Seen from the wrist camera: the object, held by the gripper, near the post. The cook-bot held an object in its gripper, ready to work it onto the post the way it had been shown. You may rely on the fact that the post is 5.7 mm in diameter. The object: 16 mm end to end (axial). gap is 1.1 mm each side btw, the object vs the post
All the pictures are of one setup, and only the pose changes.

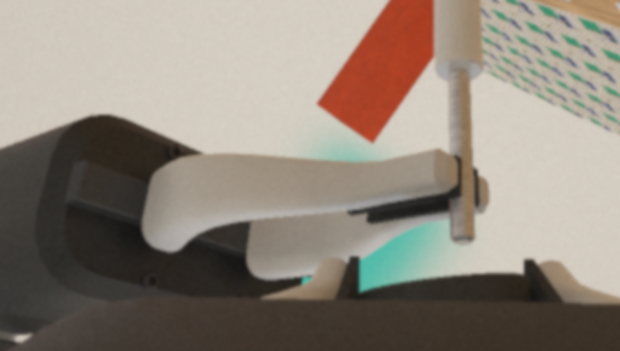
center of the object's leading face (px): (440, 285)
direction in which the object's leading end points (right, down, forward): [-0.10, -0.94, 0.31]

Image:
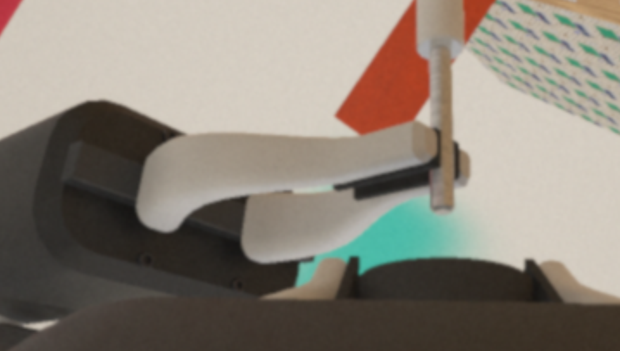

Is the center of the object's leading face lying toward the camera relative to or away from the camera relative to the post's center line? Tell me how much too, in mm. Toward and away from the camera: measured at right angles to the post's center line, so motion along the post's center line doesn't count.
0 mm
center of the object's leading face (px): (443, 280)
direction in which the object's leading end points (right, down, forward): [0.02, -0.90, 0.44]

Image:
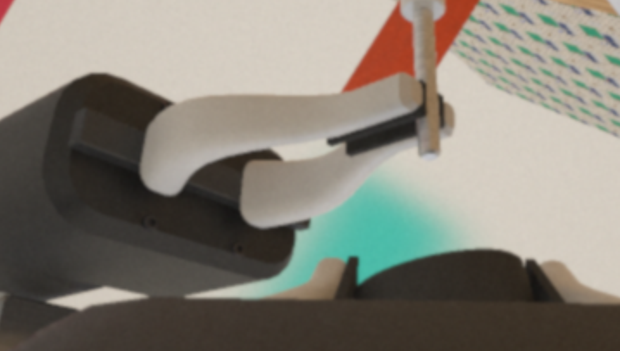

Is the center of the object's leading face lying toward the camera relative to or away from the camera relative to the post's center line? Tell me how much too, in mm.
toward, 4 mm
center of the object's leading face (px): (436, 278)
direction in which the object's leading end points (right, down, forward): [-0.18, -0.87, 0.45]

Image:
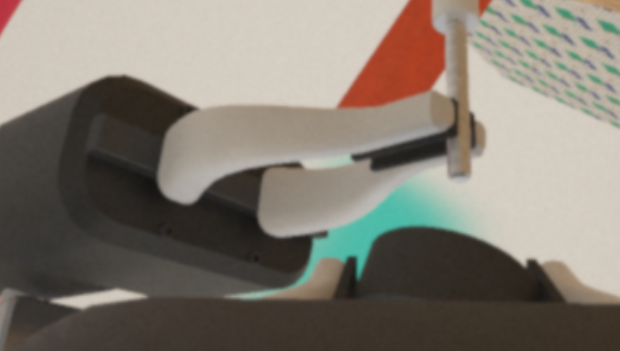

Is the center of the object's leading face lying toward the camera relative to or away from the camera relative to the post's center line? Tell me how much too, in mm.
toward, 1 mm
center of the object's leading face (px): (453, 272)
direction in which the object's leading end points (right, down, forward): [0.30, -0.77, 0.57]

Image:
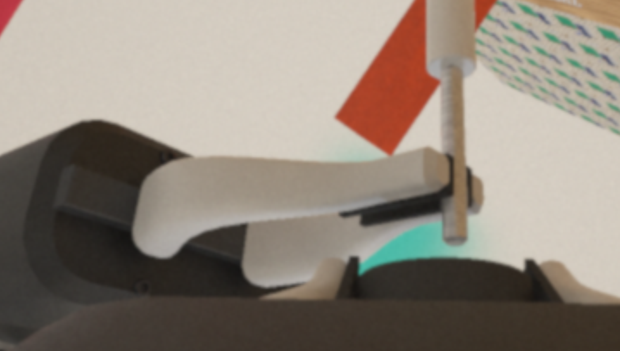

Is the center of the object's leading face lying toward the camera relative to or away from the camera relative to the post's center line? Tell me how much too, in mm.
away, 5 mm
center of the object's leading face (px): (443, 280)
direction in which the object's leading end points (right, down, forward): [0.02, -0.90, 0.44]

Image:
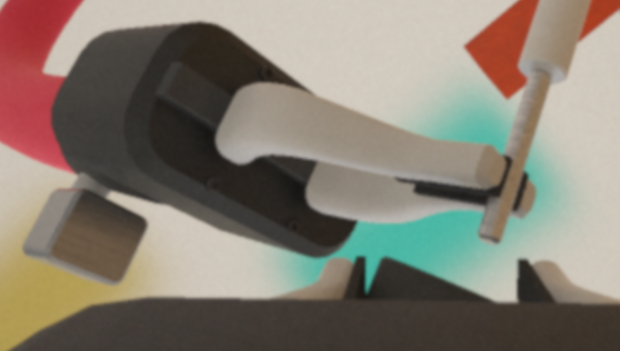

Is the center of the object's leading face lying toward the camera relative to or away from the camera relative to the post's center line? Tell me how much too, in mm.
toward, 1 mm
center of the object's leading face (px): (462, 289)
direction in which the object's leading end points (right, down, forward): [0.39, -0.90, 0.18]

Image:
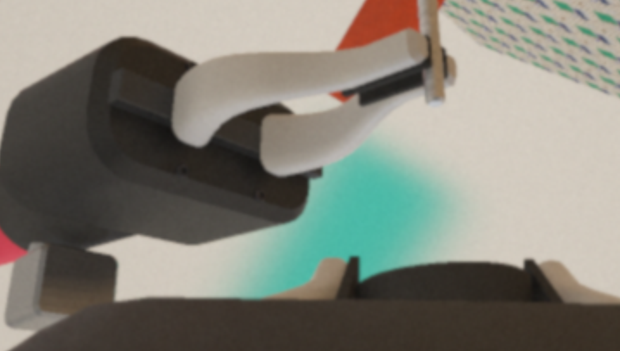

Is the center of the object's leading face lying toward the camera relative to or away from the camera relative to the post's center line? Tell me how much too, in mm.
toward, 20 mm
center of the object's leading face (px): (441, 281)
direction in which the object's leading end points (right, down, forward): [-0.06, -0.91, 0.41]

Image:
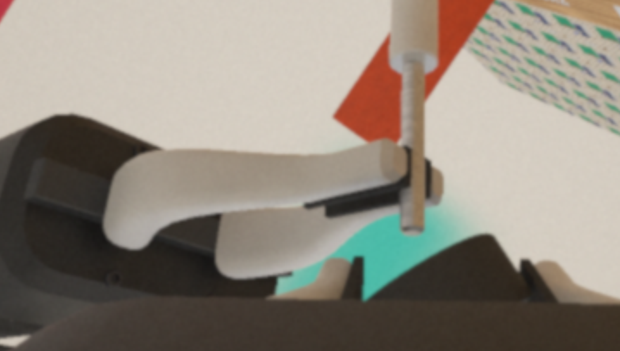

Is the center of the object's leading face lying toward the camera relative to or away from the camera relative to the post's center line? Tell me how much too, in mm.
away, 2 mm
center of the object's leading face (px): (419, 279)
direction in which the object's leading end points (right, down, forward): [-0.51, -0.79, 0.34]
